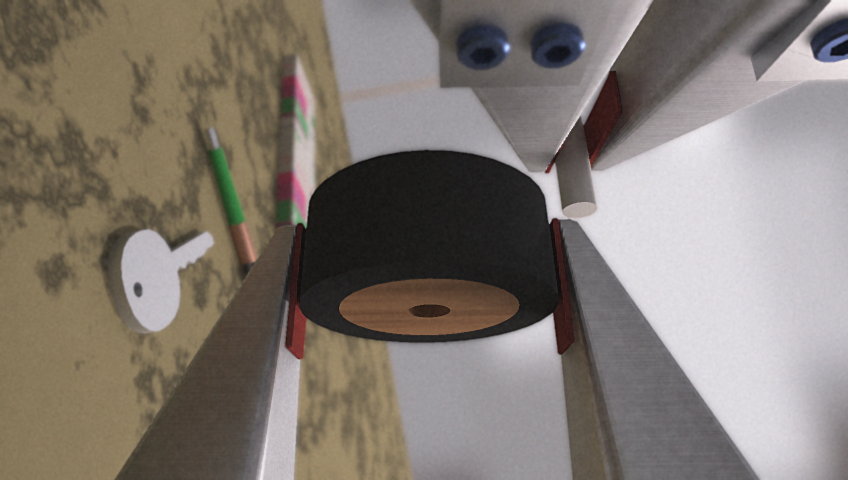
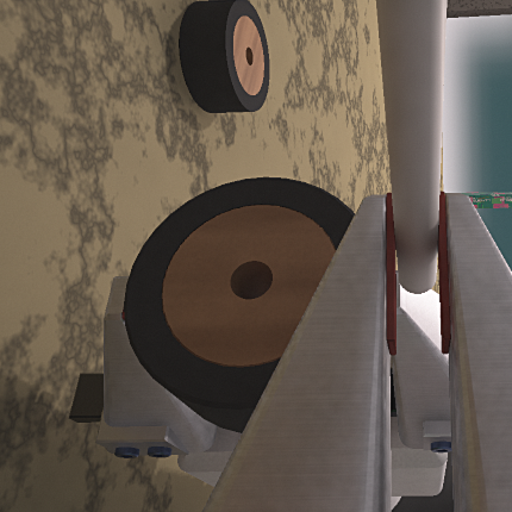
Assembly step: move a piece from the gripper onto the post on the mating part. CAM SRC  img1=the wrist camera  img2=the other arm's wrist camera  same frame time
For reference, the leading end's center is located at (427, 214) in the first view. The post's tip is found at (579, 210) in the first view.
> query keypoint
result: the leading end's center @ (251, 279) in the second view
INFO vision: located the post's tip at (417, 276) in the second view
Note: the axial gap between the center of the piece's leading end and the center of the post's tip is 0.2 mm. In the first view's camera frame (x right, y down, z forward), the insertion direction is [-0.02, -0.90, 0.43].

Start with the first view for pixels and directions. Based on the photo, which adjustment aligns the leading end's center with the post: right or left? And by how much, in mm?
29.3 mm right
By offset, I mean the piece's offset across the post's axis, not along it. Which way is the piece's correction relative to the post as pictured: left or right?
Right
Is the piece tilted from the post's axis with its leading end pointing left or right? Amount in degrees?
0°
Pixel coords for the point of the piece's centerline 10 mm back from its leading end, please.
(428, 262)
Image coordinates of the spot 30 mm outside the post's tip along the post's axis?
(604, 365)
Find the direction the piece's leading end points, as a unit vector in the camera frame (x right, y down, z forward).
[-0.02, -0.90, 0.43]
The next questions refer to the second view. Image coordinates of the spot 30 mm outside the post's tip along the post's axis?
(418, 336)
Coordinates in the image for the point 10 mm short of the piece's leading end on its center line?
(263, 302)
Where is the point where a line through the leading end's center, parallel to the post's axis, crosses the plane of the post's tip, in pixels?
(251, 279)
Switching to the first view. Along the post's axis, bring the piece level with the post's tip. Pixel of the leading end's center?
(427, 214)
